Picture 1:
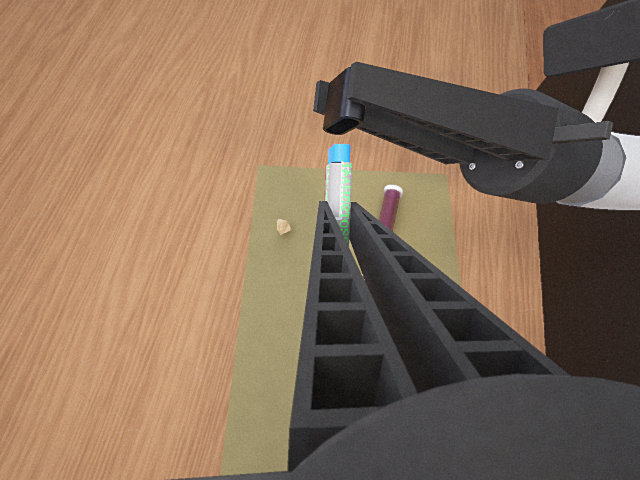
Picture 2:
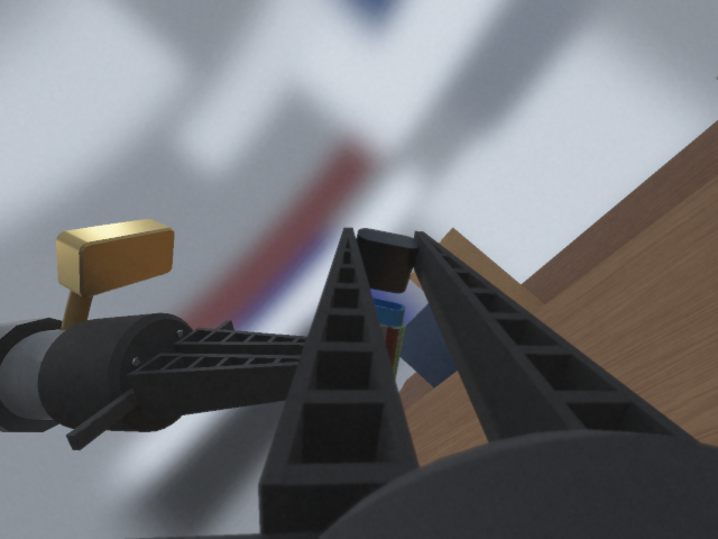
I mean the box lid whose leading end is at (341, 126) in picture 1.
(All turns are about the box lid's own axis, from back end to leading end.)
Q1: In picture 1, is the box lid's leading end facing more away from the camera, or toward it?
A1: Toward

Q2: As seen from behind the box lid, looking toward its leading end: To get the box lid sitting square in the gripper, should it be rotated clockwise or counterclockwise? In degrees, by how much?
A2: Counterclockwise, 5.4°

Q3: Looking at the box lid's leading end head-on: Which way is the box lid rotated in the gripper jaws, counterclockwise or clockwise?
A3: Counterclockwise

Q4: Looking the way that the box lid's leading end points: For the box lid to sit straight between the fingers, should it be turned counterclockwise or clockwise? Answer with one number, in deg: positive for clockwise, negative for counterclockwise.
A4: -5.4

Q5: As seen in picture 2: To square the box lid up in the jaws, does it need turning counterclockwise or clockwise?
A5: Counterclockwise
